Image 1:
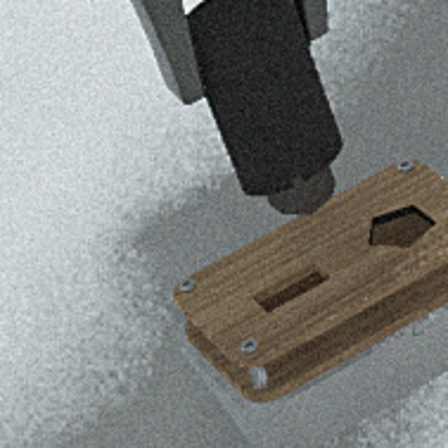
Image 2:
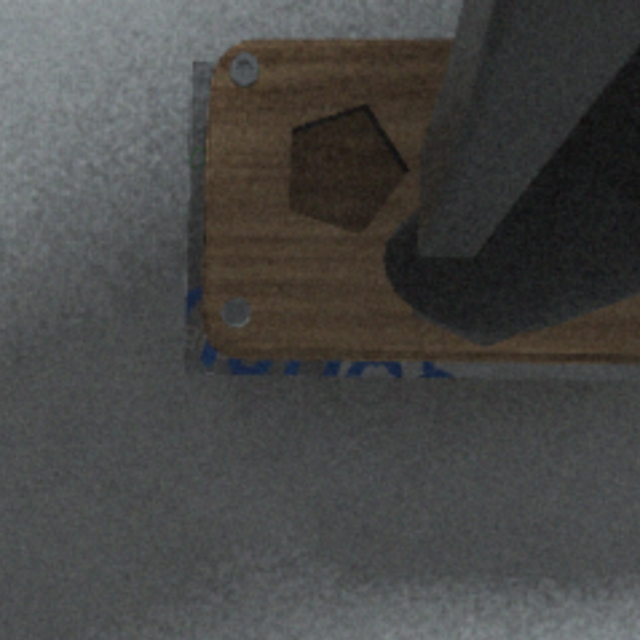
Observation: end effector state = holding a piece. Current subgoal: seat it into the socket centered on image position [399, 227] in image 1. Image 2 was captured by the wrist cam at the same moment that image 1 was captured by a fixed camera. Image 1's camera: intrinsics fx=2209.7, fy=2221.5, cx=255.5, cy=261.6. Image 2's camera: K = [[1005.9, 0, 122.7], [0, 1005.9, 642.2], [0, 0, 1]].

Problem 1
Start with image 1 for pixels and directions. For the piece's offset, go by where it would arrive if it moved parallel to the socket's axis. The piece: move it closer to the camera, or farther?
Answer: Closer

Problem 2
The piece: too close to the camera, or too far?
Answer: Too far

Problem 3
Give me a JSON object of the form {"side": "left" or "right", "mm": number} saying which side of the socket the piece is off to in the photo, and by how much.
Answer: {"side": "left", "mm": 24.9}

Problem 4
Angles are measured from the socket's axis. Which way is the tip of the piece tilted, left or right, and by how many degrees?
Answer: Right, 4 degrees

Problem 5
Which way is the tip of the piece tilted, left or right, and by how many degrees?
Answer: Right, 4 degrees

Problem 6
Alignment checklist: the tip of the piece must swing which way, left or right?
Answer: left

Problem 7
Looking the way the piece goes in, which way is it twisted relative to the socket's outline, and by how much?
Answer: Clockwise, 4°

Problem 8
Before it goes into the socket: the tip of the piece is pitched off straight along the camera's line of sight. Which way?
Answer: Away from the lens

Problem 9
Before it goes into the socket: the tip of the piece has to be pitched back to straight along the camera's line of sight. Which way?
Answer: Toward the lens

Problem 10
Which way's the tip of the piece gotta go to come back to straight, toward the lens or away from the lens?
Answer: Toward
